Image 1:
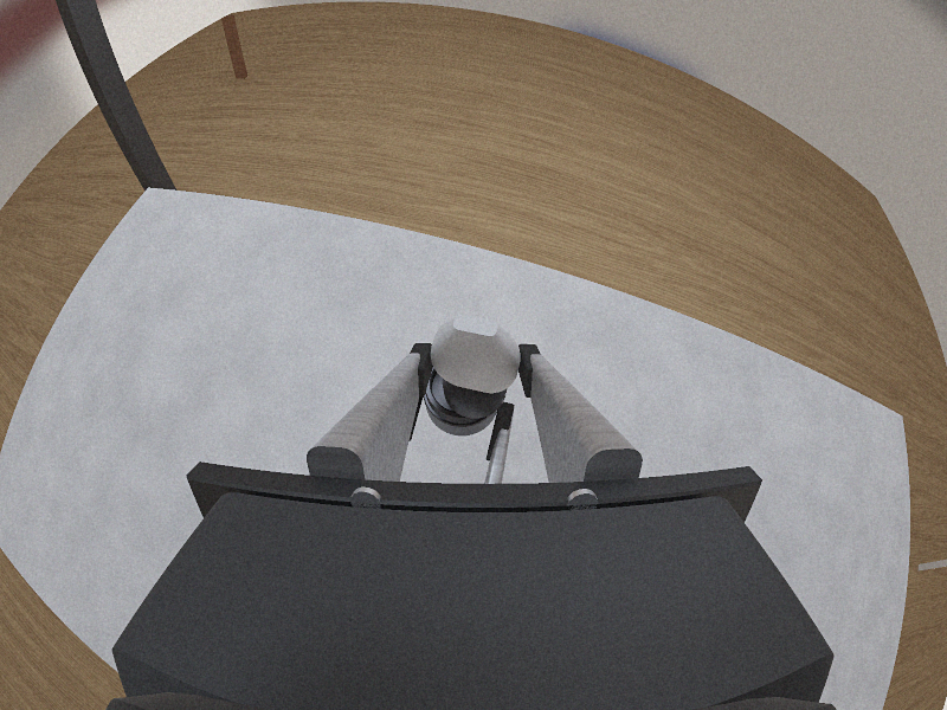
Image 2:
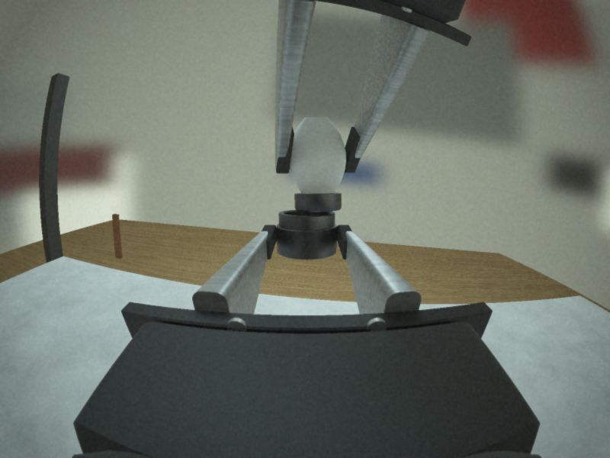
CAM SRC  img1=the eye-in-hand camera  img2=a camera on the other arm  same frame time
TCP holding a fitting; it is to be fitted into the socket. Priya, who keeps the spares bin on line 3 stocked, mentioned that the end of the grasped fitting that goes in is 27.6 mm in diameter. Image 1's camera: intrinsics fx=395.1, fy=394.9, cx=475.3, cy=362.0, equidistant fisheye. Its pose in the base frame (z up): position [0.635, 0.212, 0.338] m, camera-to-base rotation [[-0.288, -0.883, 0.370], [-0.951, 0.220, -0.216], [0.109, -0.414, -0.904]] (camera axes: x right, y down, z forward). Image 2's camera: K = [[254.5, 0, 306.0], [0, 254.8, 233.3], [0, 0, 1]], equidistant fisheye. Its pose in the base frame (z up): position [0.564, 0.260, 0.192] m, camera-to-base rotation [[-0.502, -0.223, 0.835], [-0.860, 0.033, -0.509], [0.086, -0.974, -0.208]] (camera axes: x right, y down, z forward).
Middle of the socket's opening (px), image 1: (461, 382)
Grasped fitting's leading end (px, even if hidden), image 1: (475, 389)
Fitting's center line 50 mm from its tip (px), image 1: (475, 331)
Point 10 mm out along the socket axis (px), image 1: (461, 373)
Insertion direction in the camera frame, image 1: [-0.03, 0.44, 0.90]
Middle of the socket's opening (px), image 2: (306, 212)
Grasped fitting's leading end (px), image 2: (318, 209)
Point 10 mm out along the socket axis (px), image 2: (306, 195)
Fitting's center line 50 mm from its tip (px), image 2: (316, 124)
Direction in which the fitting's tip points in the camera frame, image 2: [0.02, 0.98, 0.20]
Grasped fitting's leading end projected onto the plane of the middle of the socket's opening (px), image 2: (318, 213)
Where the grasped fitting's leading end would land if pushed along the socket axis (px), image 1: (474, 391)
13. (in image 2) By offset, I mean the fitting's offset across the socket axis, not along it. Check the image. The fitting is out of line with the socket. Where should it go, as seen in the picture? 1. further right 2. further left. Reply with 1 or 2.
2
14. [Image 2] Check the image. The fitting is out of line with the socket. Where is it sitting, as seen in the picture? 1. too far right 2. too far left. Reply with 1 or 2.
1
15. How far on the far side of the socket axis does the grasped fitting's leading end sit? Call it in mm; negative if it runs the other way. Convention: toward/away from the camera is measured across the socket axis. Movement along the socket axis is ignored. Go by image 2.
-3
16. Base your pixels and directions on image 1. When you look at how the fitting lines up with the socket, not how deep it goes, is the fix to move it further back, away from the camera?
Yes
